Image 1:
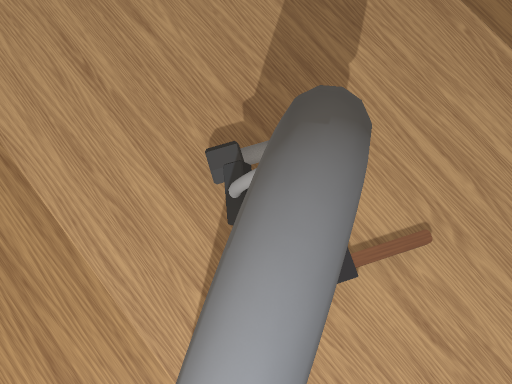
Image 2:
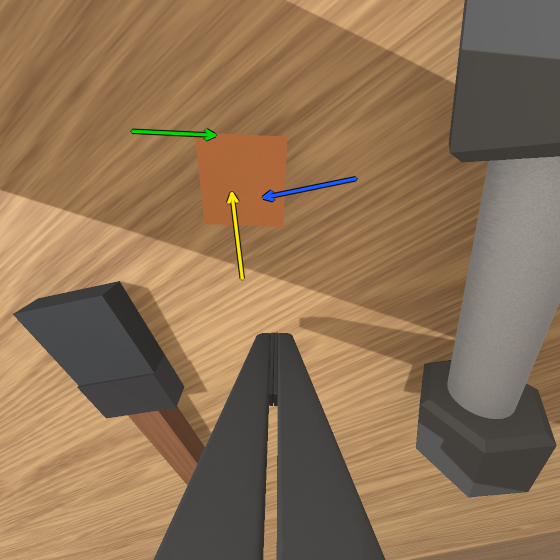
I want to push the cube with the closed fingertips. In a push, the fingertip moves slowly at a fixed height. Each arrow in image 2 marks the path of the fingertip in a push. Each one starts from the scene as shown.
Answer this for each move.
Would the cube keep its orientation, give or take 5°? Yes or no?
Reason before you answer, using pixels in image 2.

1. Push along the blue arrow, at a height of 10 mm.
Center of mass: (247, 179)
Path: (355, 178) to (264, 197)
Looking along the push, its line passes 7 mm left of the center of mass.
Pushing on the left turns it clockwise.
Answer: No

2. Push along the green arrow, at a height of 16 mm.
Center of mass: (247, 179)
Path: (132, 131) to (214, 135)
Looking along the push, its line passes 11 mm left of the center of mass.
Pushing on the left turns it clockwise.
Answer: No
